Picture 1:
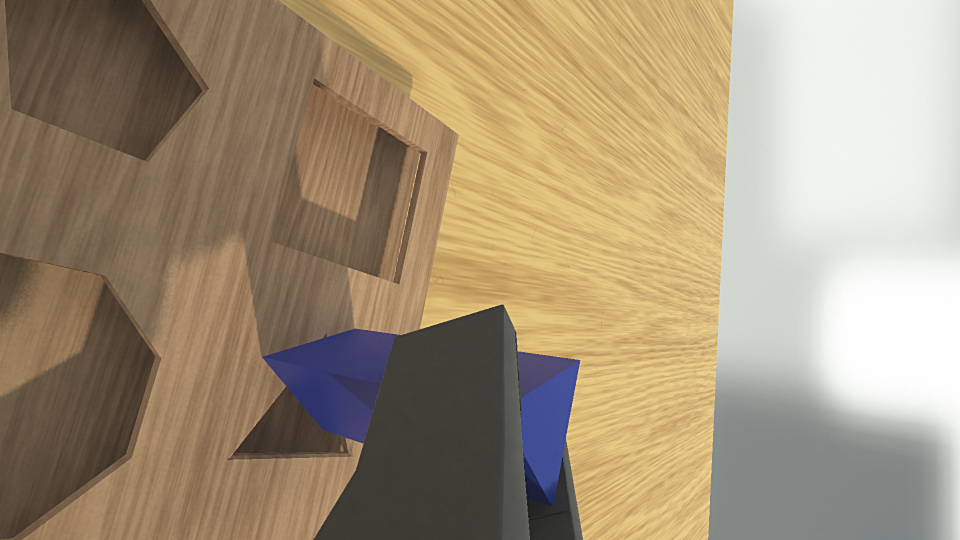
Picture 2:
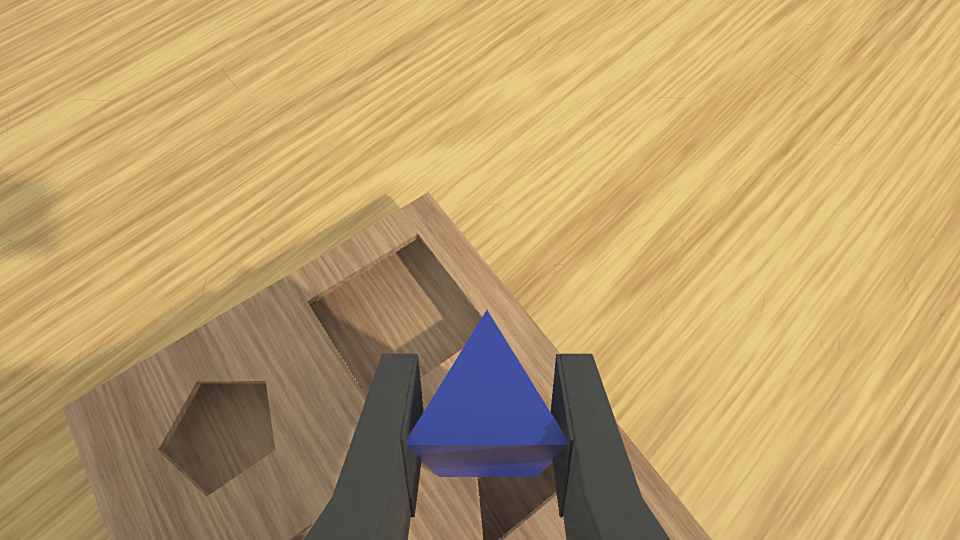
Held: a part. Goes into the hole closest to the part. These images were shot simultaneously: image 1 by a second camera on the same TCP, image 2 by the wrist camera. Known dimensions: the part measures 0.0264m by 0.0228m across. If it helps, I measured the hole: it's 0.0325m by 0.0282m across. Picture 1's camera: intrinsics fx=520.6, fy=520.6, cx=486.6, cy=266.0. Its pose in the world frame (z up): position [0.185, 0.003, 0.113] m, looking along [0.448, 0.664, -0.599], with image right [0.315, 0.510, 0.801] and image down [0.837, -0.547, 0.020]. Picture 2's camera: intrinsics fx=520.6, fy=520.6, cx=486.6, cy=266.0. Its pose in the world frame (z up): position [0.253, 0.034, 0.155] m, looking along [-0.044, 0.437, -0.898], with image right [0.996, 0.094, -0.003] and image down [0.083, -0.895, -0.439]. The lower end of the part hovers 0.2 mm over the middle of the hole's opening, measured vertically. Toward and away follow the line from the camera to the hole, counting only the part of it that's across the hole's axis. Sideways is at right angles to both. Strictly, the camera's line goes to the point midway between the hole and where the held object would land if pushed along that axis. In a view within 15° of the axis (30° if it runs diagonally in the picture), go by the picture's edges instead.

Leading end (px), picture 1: (315, 371)
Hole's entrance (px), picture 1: (307, 415)
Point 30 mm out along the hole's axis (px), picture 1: (392, 442)
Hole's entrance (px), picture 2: (512, 479)
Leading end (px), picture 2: (487, 447)
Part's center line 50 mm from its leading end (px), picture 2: (487, 414)
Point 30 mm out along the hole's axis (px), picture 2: (518, 469)
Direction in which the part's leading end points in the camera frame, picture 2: [0.00, 0.44, 0.90]
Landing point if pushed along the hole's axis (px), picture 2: (487, 447)
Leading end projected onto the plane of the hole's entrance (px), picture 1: (315, 371)
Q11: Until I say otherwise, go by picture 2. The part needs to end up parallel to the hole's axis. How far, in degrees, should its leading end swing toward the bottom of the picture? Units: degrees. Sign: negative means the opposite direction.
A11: 0
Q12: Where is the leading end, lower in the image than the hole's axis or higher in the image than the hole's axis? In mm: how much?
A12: Higher, 8 mm
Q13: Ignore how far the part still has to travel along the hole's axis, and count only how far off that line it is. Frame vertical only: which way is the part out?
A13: Toward the top
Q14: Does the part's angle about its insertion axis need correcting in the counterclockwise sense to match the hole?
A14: Yes.
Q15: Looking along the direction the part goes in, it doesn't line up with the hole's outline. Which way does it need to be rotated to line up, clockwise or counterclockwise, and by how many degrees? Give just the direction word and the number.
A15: counterclockwise 36
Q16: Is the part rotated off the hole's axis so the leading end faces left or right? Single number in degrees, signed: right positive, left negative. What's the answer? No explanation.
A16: 0
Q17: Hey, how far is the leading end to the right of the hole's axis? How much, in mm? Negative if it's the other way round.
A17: -7
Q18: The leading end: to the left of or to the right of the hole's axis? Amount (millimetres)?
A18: Left, 7 mm
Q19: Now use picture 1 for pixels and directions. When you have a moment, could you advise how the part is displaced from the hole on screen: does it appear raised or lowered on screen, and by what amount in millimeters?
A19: Raised, 10 mm
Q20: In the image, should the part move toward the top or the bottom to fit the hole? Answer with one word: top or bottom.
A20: bottom
